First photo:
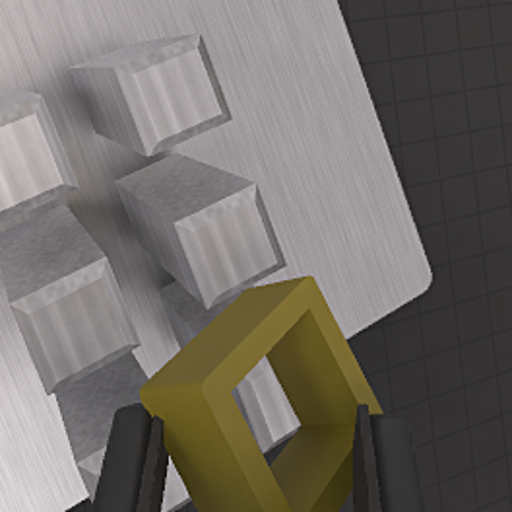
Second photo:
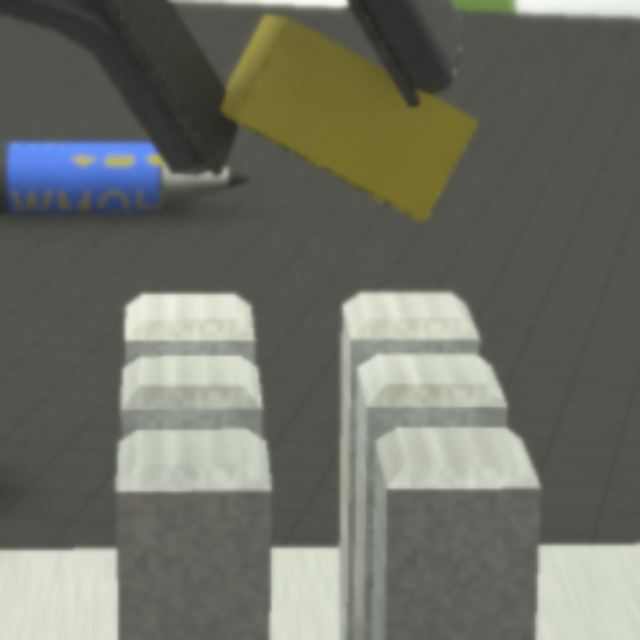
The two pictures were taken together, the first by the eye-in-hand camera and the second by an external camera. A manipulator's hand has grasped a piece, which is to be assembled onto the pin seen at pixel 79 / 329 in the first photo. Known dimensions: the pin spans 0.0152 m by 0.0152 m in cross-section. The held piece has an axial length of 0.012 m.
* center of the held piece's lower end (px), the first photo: (237, 412)
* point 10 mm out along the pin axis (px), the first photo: (90, 353)
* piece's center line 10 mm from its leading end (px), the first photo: (294, 409)
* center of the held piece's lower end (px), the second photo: (315, 165)
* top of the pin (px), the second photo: (190, 370)
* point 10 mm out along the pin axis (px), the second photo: (190, 282)
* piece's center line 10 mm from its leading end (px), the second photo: (361, 80)
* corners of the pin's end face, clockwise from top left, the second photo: (140, 356), (240, 355), (242, 385), (139, 385)
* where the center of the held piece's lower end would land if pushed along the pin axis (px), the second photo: (313, 396)
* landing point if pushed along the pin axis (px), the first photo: (181, 344)

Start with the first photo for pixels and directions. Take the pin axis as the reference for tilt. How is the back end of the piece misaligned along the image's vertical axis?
Tilted up

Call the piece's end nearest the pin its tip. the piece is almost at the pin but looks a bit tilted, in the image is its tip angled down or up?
its tip is angled down.

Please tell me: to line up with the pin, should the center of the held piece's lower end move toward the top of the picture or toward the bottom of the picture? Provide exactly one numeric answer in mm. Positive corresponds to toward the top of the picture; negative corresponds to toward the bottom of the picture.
4.3

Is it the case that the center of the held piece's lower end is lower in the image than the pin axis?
yes

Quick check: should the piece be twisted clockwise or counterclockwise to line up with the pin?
clockwise

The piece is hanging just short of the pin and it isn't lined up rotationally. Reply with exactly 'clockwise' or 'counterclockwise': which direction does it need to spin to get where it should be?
clockwise

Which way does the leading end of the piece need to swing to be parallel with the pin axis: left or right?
right

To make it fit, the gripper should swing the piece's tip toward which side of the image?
Right

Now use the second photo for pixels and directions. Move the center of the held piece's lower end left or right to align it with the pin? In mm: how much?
left, 13.3 mm

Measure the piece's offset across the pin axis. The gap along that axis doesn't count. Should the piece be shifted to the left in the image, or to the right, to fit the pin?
It should be shifted to the left.
